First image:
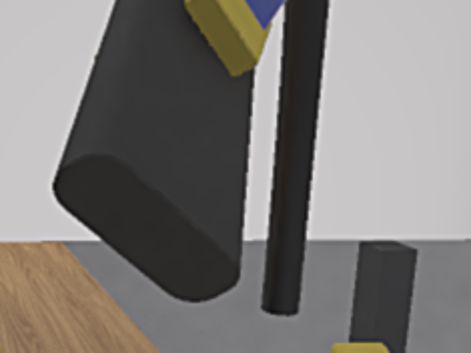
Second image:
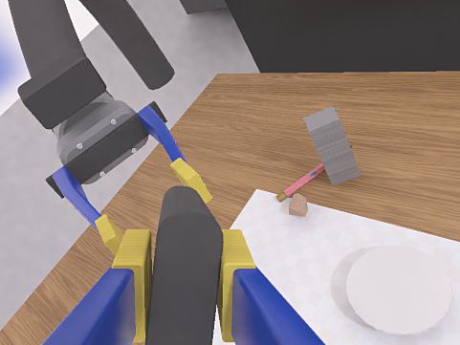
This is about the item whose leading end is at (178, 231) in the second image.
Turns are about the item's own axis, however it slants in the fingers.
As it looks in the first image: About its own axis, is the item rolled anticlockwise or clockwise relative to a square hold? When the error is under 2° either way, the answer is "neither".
Anticlockwise

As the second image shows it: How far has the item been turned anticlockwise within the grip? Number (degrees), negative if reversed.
-6
